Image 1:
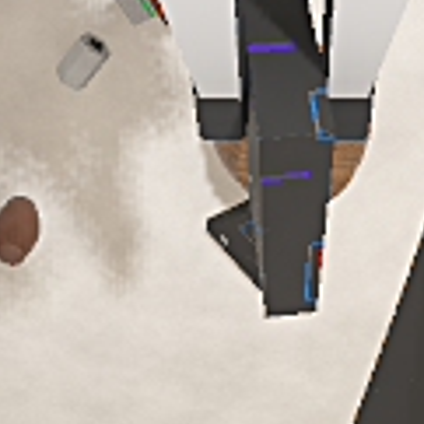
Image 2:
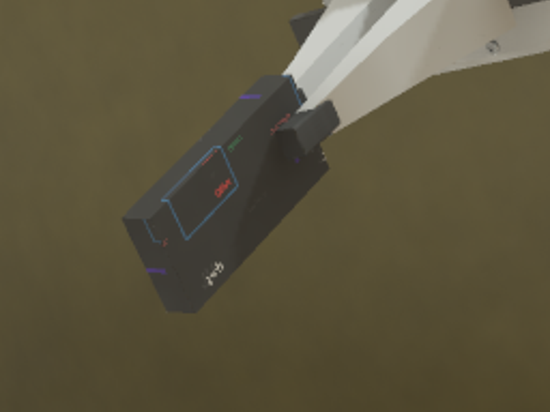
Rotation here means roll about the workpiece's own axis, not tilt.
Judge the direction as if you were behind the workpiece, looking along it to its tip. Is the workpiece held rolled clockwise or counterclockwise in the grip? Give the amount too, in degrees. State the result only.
Counterclockwise, 7.5 deg

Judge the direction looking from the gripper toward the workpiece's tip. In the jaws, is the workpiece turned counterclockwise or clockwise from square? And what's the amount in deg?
Counterclockwise, 7.5 deg

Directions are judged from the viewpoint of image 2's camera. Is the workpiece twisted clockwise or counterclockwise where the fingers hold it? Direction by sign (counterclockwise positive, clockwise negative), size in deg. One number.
-7.5
